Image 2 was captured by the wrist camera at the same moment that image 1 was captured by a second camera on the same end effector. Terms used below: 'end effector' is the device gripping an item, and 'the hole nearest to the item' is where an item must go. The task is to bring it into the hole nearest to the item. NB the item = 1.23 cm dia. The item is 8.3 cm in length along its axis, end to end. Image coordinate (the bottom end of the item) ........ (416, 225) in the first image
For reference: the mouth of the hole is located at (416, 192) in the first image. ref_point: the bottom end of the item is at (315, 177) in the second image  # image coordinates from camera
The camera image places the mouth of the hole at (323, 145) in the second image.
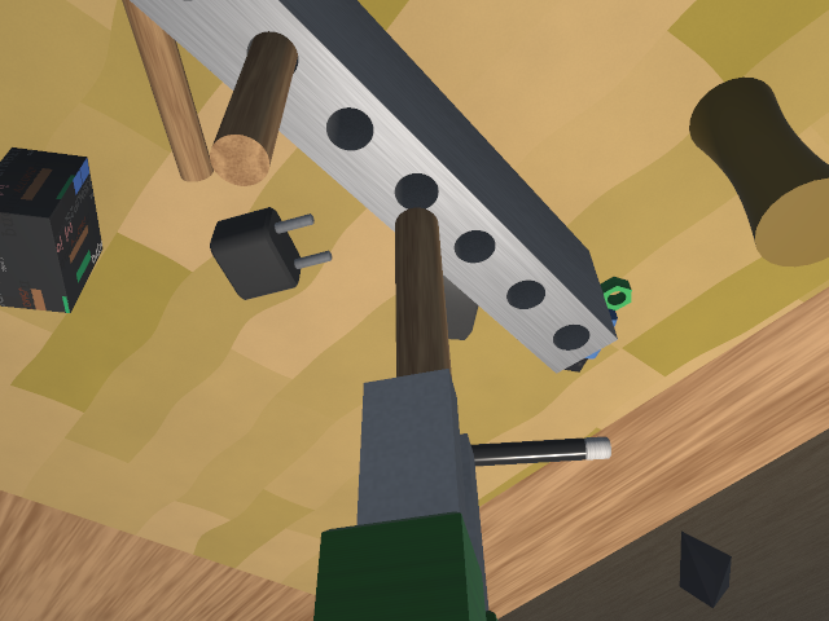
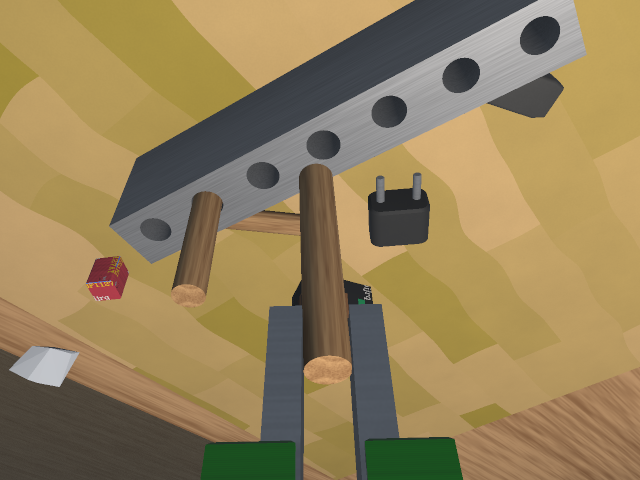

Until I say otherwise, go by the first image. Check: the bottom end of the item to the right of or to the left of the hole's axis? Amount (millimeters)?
0 mm
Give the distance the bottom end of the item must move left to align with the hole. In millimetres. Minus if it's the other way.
0
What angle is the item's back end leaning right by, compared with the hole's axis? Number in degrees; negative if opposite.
0
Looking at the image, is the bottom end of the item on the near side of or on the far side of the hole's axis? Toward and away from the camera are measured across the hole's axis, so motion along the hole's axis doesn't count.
Near side
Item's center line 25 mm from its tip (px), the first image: (419, 284)
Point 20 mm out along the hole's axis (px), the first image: (418, 231)
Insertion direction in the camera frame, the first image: [-0.02, -0.68, 0.73]
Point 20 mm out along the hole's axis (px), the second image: (325, 174)
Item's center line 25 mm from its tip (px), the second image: (318, 221)
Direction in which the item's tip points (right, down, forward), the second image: [-0.04, -0.67, 0.74]
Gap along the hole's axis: 22 mm
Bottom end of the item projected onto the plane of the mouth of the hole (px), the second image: (314, 144)
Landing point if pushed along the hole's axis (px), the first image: (415, 182)
